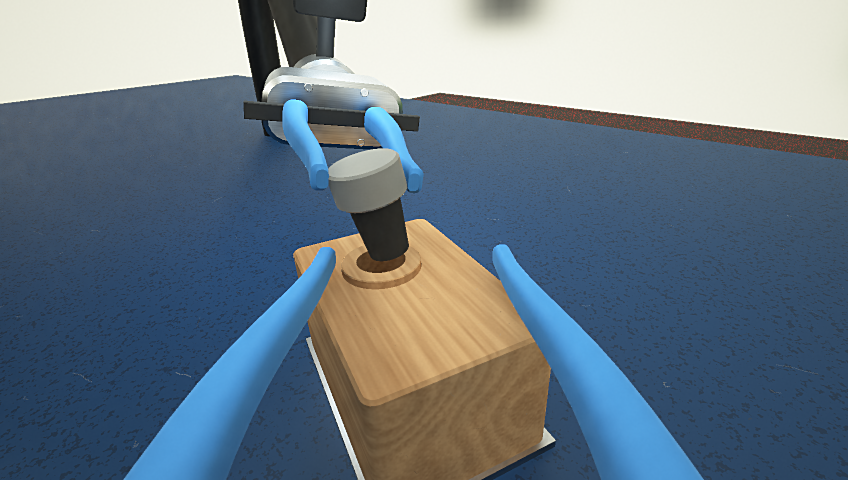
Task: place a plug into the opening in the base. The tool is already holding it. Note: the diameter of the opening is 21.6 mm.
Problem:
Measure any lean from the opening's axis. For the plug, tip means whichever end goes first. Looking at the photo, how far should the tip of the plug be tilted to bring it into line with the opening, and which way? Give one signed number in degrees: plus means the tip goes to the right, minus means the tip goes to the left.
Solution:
-11°

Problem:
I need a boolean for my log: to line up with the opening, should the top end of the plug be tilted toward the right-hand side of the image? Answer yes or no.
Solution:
yes

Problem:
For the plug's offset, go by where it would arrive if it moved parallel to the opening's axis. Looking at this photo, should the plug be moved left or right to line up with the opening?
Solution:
It should be moved left.
